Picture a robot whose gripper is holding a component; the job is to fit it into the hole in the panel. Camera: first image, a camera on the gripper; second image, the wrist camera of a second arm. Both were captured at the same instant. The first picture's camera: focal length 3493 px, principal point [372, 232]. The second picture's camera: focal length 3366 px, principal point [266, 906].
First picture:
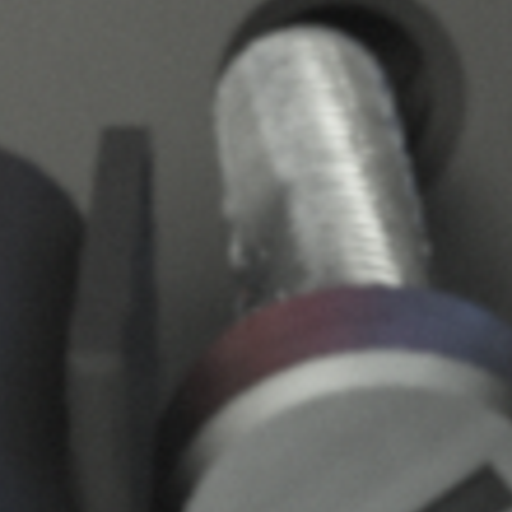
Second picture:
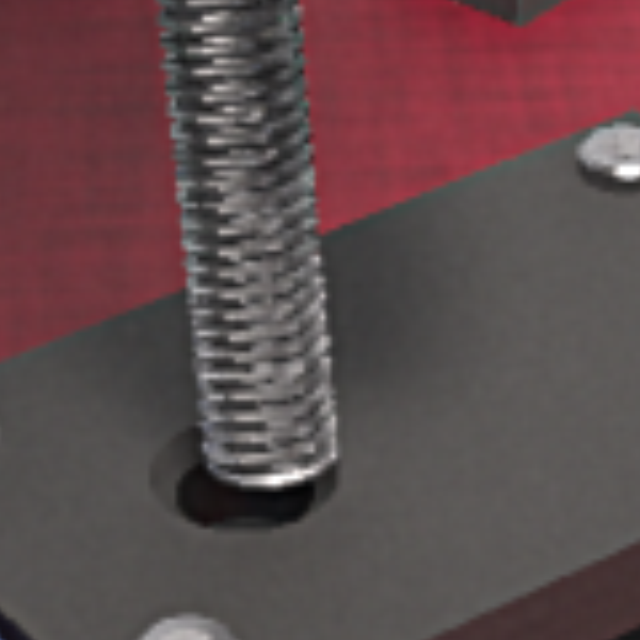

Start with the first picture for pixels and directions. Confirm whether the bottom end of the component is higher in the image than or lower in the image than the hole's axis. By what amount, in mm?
0 mm

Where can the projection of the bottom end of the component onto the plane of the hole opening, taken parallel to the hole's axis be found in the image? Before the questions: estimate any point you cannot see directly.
[304, 105]

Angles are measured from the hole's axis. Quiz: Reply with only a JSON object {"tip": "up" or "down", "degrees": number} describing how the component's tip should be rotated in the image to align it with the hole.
{"tip": "down", "degrees": 10}

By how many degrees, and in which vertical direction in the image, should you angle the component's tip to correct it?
10° down

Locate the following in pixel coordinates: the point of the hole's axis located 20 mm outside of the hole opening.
[336, 198]

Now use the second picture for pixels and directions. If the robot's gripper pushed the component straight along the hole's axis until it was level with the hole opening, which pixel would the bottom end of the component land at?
[271, 471]

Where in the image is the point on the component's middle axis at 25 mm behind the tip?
[232, 44]

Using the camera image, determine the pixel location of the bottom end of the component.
[271, 459]

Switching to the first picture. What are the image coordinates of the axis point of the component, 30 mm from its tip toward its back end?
[353, 407]

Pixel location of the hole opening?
[341, 99]

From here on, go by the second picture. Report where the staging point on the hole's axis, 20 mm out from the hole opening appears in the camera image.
[236, 175]

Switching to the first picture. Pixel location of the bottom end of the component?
[304, 108]

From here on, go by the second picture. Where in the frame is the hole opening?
[244, 473]

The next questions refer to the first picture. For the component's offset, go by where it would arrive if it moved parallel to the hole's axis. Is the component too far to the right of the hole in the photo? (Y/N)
N

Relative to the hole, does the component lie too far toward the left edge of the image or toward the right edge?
It lies too far toward the left edge.

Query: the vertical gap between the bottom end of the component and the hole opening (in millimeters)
1 mm

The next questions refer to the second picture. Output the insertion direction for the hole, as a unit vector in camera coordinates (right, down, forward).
[0.02, 0.72, 0.69]
